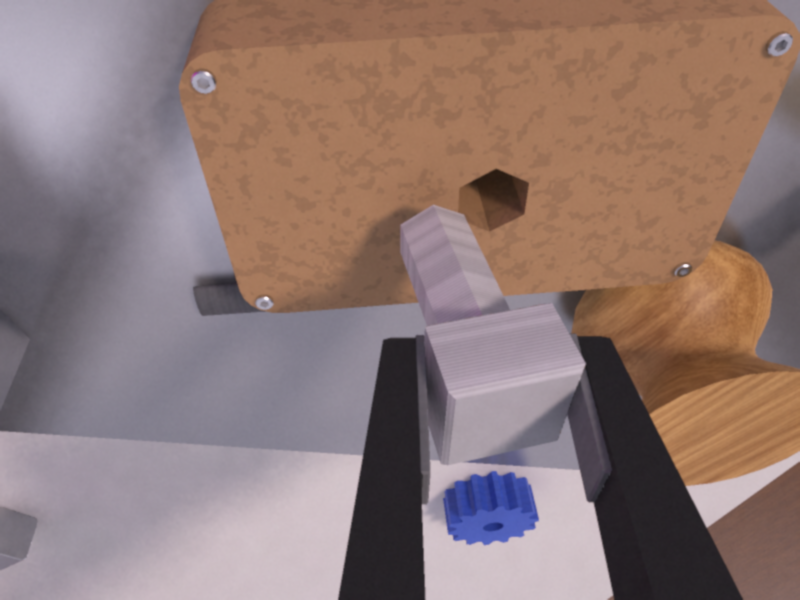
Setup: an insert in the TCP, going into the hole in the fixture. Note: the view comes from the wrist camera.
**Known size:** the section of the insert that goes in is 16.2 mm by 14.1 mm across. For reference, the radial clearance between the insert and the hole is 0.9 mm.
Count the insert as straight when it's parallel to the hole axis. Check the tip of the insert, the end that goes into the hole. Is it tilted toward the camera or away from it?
Toward the camera
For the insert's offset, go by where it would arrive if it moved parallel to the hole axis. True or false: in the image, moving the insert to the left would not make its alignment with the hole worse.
False
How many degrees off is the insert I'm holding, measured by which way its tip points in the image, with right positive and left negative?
-9°
